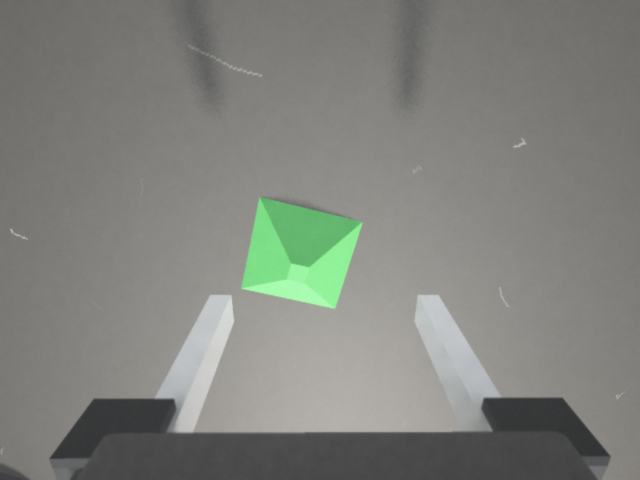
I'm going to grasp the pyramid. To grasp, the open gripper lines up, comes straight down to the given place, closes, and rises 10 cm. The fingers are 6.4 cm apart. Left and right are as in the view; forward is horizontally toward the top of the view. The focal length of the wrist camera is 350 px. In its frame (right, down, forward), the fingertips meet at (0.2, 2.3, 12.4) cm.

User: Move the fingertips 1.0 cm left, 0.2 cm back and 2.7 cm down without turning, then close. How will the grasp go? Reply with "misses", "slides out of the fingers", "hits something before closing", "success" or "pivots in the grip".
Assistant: misses
